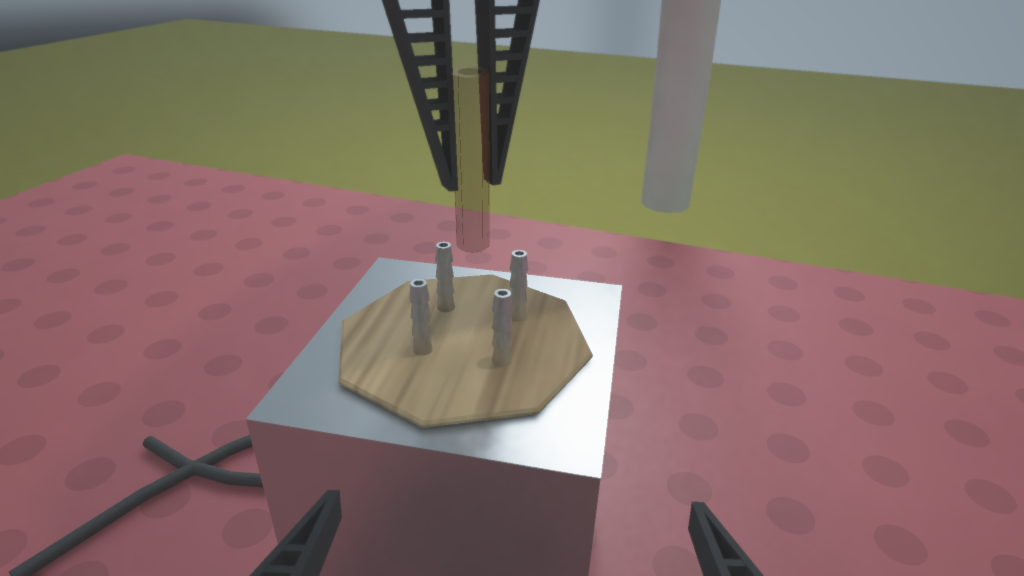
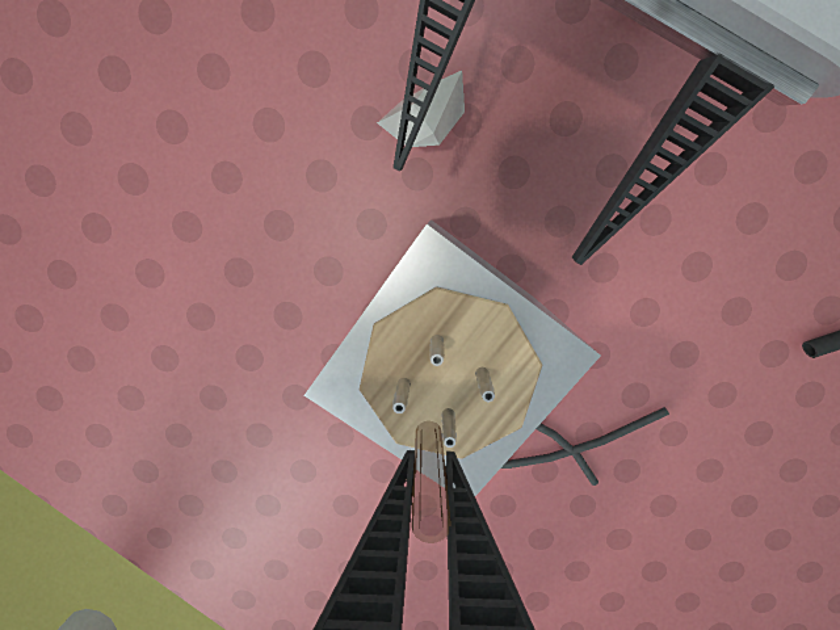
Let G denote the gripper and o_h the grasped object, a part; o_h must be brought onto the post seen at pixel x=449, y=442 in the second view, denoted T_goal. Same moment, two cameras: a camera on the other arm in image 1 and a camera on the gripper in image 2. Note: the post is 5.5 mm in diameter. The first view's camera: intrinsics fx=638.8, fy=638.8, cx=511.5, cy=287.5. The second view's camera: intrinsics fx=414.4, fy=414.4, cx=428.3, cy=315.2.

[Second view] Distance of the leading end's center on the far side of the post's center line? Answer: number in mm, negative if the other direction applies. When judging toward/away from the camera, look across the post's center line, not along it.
-4.1
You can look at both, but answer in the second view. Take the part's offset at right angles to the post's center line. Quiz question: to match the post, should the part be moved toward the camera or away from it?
Away from it
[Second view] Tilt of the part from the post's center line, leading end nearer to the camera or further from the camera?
Further
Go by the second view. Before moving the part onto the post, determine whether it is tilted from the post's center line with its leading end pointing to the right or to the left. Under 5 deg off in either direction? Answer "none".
none
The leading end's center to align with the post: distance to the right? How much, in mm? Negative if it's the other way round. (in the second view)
+7.6
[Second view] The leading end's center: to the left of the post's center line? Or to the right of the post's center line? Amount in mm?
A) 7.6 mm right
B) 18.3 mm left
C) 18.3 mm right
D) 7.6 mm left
D
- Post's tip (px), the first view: (443, 244)
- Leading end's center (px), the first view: (473, 244)
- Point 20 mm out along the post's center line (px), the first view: (440, 180)
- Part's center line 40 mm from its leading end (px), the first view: (470, 110)
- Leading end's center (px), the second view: (428, 432)
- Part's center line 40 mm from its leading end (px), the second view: (430, 500)
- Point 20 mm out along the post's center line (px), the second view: (451, 476)
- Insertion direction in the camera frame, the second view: [0.02, -0.24, 0.97]
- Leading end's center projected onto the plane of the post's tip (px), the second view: (428, 432)
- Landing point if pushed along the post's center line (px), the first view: (473, 246)
